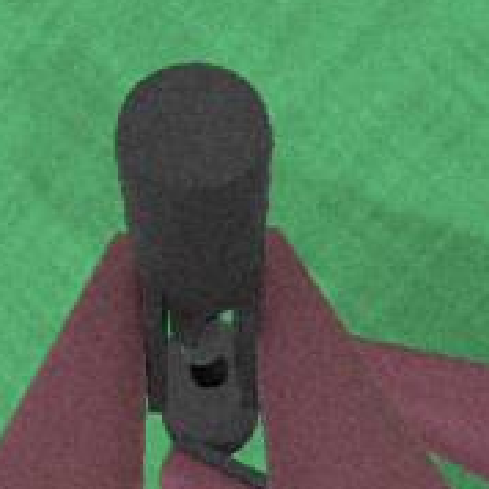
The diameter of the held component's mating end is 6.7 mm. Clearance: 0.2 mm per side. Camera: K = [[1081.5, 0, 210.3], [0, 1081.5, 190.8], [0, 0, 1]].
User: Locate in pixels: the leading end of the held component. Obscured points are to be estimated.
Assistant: [200, 346]

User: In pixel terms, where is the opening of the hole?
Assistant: [209, 368]

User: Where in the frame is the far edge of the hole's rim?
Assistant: [208, 349]

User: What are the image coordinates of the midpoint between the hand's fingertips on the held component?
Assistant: [198, 269]

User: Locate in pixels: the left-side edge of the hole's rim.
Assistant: [189, 369]

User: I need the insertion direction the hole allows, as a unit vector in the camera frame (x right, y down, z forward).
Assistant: [0.01, 0.51, 0.86]

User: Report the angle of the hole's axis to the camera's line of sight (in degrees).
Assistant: 21°

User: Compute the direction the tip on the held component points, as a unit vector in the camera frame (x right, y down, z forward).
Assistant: [0.01, 0.51, 0.86]

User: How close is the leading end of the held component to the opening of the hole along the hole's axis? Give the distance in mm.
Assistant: 13.2 mm

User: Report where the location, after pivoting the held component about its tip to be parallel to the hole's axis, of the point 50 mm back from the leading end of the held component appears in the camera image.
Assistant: [195, 190]

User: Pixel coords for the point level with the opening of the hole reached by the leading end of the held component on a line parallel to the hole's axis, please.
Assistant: [201, 375]

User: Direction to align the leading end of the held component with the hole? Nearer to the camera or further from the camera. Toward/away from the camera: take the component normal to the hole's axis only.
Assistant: Further

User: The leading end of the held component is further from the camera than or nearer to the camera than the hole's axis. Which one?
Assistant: Nearer

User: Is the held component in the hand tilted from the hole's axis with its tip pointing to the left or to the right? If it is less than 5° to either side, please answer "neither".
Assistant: neither

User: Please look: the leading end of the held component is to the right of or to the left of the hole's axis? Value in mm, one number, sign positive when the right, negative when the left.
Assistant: -1.3

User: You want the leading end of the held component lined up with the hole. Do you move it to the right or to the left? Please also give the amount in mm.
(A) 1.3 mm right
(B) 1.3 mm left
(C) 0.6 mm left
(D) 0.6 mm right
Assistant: A
